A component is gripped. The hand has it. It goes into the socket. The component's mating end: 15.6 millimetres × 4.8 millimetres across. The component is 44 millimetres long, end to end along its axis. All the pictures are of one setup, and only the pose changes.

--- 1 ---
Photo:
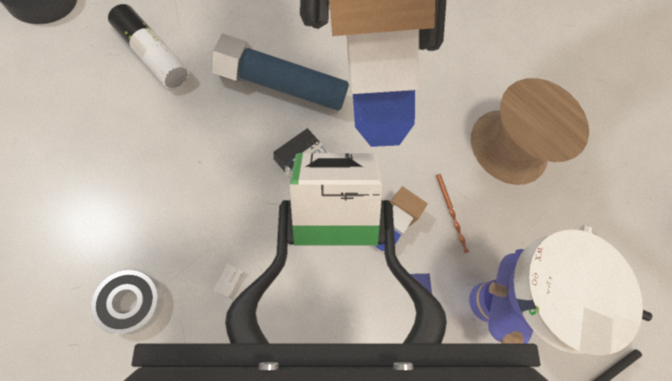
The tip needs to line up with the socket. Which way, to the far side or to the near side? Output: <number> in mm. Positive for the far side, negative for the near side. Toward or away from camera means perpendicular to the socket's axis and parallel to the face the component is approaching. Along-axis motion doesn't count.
9.5
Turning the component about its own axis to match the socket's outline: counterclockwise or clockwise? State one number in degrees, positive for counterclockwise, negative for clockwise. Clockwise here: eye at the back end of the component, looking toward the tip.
5
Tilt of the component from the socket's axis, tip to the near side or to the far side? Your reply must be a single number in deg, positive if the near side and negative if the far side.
2
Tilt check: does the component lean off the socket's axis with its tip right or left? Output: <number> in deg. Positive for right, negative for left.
5
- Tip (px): [385, 144]
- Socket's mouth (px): [334, 162]

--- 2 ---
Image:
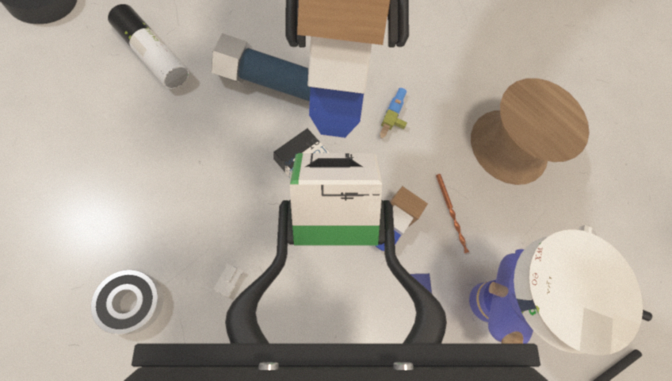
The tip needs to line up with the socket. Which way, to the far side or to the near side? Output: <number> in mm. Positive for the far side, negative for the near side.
-5.2
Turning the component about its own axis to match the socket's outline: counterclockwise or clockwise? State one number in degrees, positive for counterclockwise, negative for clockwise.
6
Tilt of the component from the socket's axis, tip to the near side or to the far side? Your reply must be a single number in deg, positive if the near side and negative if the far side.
0
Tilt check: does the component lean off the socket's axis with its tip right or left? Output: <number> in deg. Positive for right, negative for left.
-6
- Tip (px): [333, 134]
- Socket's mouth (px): [334, 162]

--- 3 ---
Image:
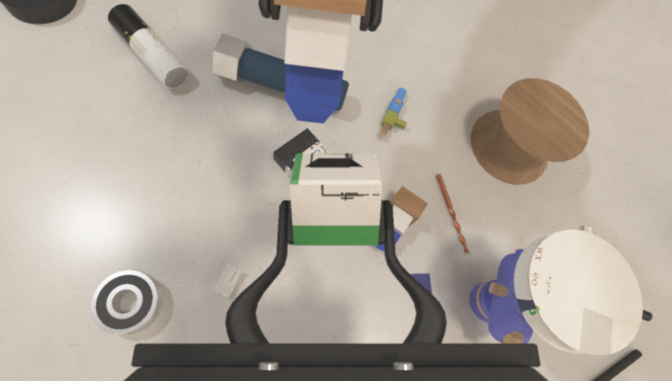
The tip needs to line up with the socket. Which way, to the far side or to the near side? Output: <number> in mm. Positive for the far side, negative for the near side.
-1.2
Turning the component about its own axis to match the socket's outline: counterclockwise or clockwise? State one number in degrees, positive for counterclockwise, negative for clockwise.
0
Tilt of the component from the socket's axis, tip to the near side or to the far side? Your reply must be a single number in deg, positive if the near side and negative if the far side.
5
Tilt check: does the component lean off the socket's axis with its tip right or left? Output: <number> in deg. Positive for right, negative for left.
-7
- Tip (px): [310, 121]
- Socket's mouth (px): [334, 162]

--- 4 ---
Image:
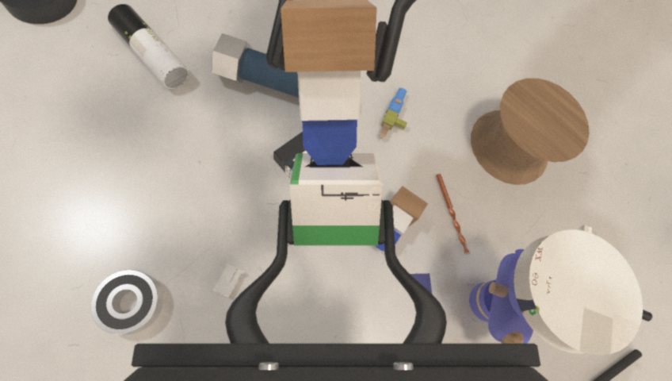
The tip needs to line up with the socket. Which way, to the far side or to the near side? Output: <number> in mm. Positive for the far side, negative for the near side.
1.9
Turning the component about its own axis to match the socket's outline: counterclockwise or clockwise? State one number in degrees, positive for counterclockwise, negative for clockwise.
-3
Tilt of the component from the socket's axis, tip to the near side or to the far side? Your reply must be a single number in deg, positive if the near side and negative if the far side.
1
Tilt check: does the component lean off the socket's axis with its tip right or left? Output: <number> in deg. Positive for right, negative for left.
0
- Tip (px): [330, 163]
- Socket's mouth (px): [334, 162]

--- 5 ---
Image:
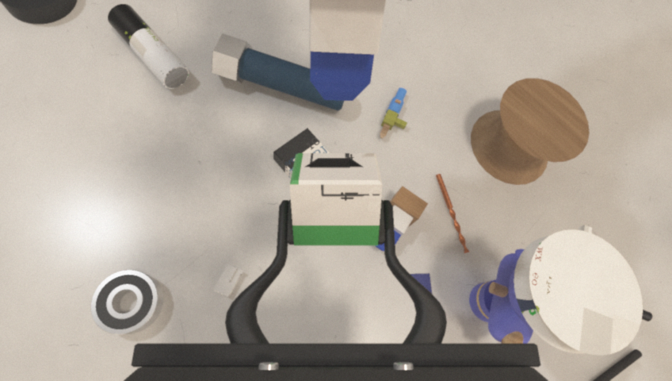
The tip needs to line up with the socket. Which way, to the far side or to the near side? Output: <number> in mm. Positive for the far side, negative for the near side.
3.9
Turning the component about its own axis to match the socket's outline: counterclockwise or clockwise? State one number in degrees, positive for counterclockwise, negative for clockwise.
-1
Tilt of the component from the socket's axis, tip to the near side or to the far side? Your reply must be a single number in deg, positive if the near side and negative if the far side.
-14
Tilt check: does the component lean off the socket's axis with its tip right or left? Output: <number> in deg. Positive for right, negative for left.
-3
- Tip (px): [338, 97]
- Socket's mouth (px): [334, 162]

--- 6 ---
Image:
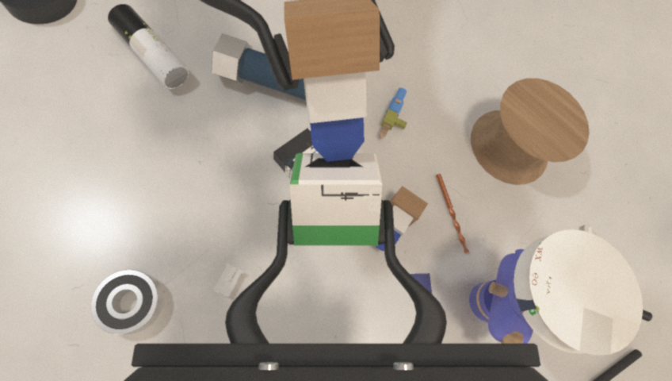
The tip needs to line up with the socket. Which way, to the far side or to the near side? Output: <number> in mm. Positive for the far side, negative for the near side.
-1.4
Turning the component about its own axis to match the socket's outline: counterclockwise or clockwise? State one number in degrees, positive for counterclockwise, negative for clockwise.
-6
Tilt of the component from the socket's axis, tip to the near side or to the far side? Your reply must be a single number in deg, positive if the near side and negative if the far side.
-5
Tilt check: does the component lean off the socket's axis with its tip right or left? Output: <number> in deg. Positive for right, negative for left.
4
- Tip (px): [339, 158]
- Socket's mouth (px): [334, 162]

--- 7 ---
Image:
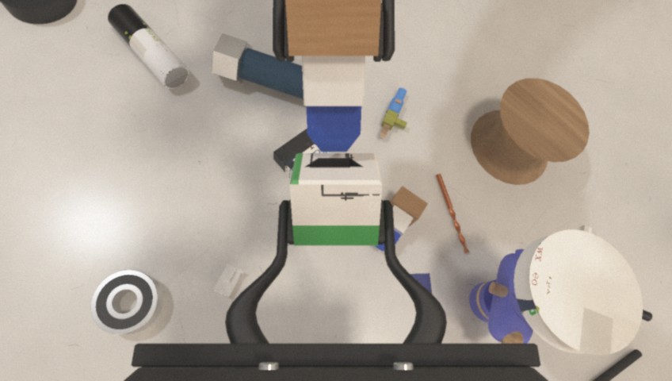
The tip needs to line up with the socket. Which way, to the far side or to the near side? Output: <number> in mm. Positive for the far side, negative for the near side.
0.0
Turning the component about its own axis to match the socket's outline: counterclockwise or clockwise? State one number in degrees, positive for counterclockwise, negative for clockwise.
0
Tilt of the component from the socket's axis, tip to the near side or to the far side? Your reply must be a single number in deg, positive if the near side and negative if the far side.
0
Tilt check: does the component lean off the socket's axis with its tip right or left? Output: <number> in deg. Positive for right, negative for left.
0
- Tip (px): [334, 150]
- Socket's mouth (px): [334, 162]

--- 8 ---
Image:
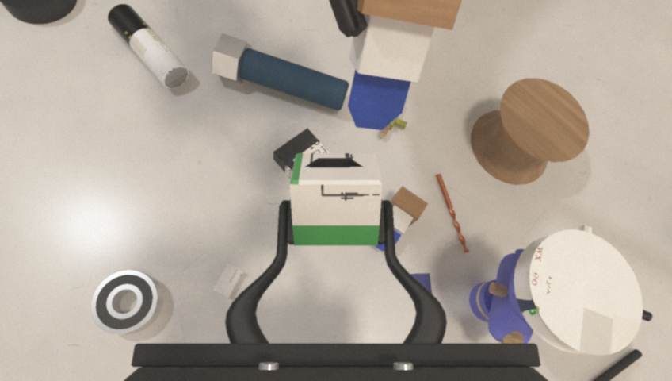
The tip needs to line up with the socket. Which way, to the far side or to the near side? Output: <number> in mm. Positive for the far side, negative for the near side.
3.3
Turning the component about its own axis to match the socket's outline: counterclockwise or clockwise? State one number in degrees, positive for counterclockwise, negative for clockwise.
-8
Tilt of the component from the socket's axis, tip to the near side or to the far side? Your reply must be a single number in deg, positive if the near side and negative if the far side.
0
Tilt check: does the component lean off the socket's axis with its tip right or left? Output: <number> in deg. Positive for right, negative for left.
-11
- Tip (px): [368, 127]
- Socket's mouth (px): [334, 162]
